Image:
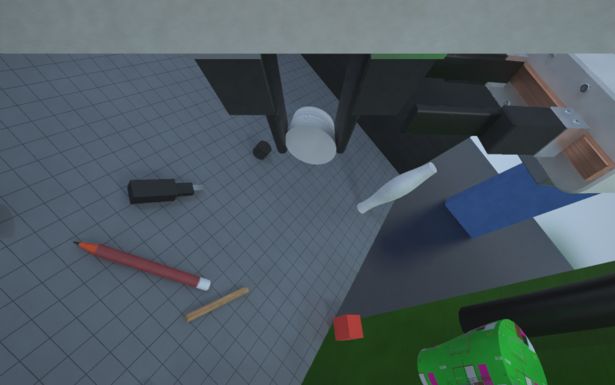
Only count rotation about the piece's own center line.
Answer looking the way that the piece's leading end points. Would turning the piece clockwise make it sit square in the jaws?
no
